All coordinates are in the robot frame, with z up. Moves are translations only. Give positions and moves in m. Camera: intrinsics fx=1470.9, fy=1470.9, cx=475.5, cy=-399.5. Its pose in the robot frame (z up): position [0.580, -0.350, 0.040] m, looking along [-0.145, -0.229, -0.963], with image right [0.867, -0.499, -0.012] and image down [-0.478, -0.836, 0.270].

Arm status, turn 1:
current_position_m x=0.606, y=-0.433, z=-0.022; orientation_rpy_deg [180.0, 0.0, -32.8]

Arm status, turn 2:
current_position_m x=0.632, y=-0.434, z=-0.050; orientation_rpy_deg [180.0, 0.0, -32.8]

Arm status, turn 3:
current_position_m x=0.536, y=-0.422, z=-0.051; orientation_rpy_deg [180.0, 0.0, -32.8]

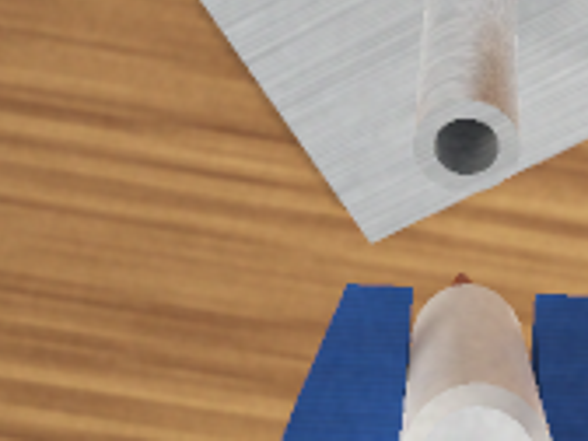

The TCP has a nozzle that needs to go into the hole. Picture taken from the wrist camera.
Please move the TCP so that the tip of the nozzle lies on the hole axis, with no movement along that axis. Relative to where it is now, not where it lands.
x=0.002, y=0.003, z=0.000
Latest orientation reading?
[180.0, 0.0, -32.8]
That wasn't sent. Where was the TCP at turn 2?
x=0.632, y=-0.434, z=-0.050
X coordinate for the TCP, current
0.536 m
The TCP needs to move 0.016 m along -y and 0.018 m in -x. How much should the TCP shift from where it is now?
x=-0.018, y=-0.016, z=0.000
